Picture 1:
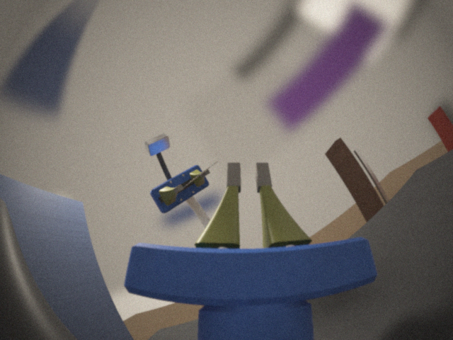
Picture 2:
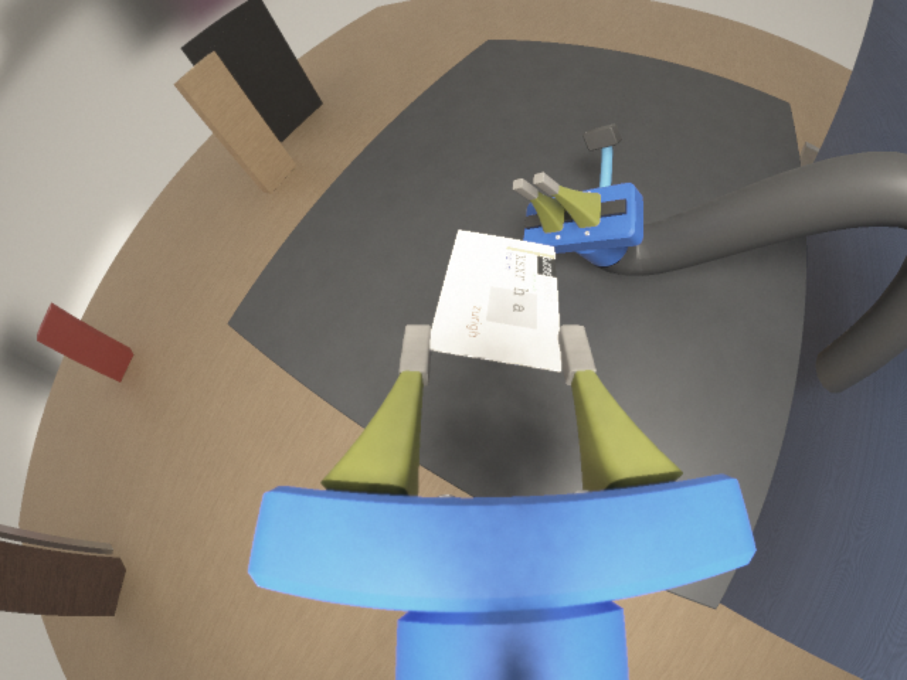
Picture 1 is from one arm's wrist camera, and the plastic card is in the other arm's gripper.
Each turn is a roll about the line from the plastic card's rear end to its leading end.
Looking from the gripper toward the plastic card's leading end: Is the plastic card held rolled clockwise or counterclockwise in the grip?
Clockwise
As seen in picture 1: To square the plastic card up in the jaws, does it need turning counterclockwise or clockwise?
Clockwise
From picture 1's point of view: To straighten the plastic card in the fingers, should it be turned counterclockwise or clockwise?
Clockwise
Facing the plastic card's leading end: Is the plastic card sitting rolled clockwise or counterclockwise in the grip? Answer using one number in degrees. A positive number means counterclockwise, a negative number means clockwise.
5.9
